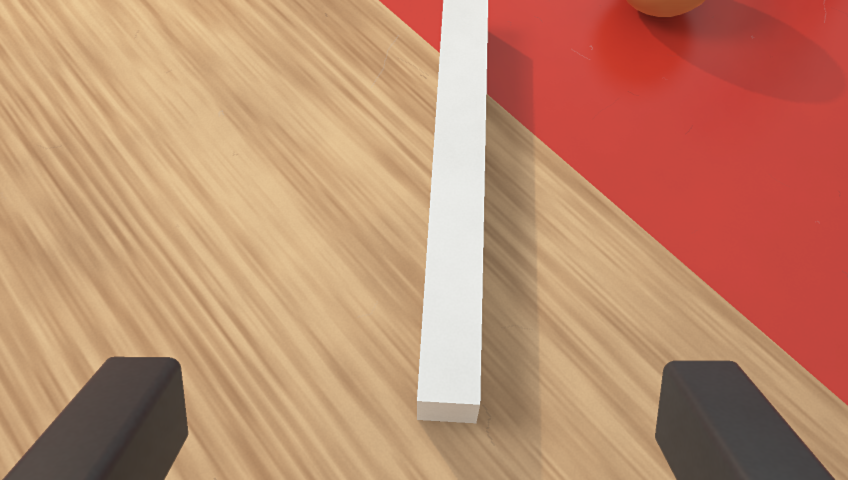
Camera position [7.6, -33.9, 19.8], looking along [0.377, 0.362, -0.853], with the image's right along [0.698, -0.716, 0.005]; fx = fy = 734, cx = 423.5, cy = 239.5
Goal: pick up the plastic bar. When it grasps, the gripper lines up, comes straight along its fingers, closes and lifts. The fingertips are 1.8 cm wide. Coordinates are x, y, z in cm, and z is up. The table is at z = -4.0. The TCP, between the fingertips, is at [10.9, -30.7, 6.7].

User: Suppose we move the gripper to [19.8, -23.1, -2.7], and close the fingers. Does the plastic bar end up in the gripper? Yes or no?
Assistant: Yes
